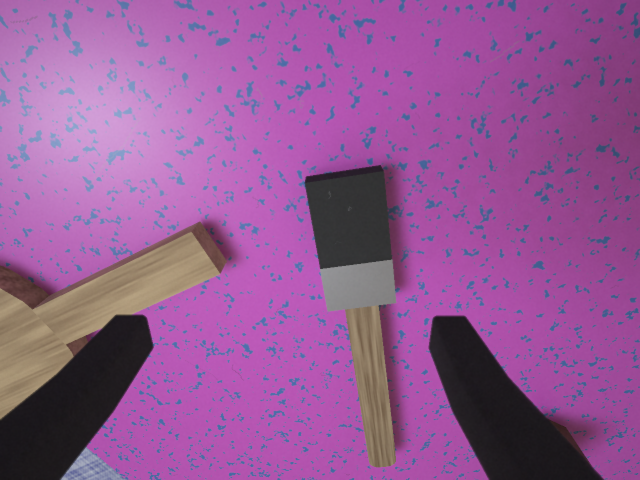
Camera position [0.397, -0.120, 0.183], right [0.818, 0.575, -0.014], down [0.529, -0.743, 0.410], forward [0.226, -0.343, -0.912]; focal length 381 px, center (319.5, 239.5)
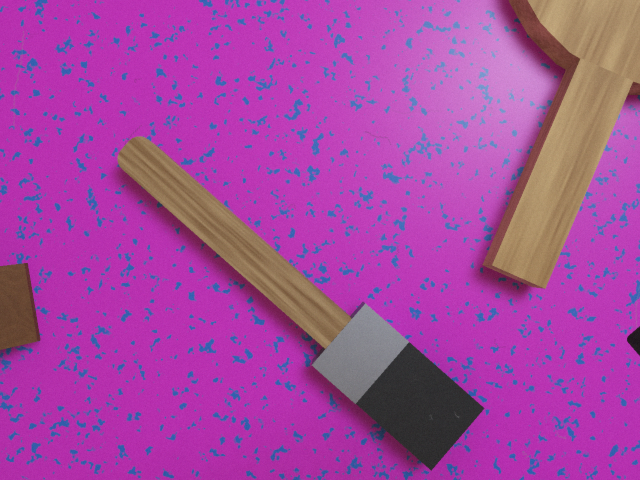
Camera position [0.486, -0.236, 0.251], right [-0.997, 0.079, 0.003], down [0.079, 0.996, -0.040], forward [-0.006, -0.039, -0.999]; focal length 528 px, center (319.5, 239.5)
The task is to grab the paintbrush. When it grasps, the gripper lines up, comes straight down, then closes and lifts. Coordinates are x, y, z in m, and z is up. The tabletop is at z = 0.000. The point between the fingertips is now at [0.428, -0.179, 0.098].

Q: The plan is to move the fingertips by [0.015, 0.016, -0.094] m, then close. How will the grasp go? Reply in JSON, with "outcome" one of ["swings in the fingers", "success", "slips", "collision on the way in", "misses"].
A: {"outcome": "success"}

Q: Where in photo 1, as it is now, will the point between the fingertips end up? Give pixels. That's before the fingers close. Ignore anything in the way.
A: [348, 205]
